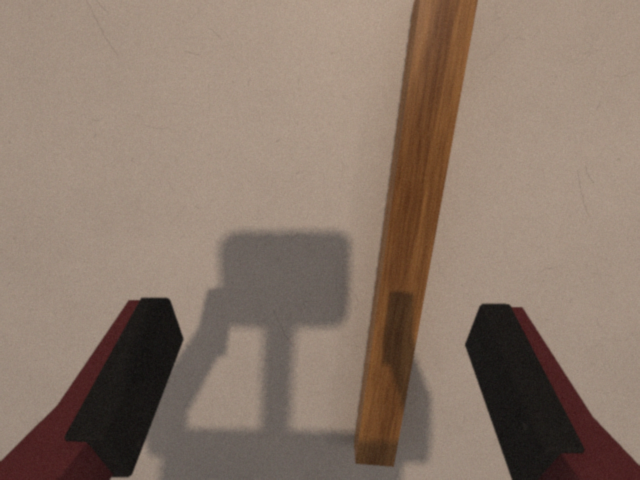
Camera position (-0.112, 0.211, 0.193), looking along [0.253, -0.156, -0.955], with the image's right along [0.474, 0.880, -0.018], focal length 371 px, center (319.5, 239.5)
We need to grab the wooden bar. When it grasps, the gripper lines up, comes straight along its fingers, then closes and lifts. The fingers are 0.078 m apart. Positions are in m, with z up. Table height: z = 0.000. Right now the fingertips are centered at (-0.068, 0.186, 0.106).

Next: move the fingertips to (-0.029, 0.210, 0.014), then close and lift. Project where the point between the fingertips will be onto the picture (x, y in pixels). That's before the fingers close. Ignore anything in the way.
(401, 272)

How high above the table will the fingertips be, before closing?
0.014 m

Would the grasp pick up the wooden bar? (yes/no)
yes

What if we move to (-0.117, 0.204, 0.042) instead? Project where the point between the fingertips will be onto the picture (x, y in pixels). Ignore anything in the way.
(305, 120)

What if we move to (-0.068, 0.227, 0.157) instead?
(623, 400)

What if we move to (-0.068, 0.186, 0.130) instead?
(322, 381)

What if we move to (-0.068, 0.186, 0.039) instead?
(325, 244)
